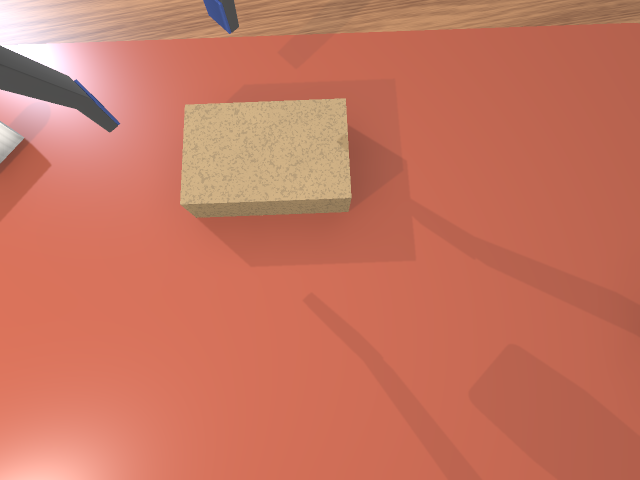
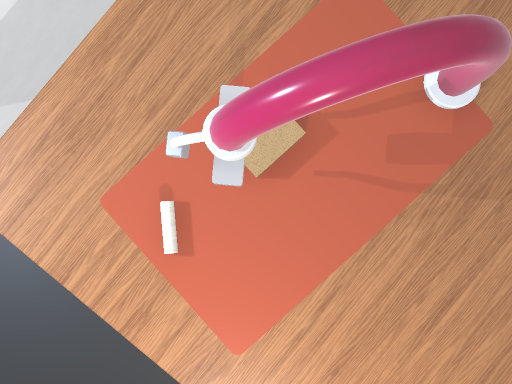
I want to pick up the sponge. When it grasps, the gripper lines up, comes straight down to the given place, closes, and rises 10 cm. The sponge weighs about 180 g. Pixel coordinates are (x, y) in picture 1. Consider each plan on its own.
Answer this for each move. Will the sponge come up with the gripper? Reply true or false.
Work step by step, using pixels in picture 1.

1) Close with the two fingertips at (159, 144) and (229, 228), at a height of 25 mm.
Way in: clear.
The fingers overlap it by 6 mm from their tips.
They meet a corner or a slope.
That's too steep for friction to hold.
Answer: false

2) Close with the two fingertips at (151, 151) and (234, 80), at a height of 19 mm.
Way in: clear.
The fingers overlap it by 11 mm from their tips.
They meet a corner or a slope.
That's too steep for friction to hold.
Answer: false
